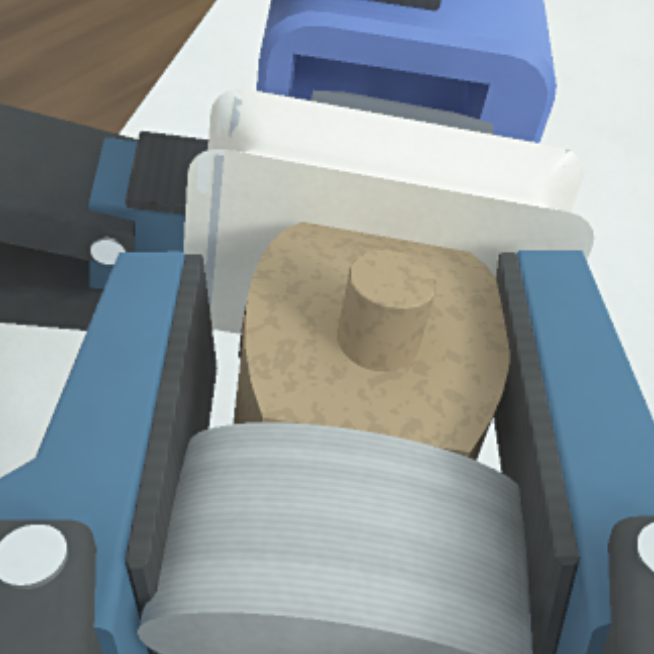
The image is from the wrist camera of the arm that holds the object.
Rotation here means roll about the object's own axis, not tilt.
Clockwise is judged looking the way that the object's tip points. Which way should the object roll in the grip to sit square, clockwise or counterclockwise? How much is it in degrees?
9° counterclockwise
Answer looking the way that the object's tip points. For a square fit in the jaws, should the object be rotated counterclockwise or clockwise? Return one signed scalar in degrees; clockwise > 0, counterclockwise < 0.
-9
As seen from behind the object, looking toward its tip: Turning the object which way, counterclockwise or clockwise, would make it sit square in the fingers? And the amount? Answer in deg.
9° counterclockwise
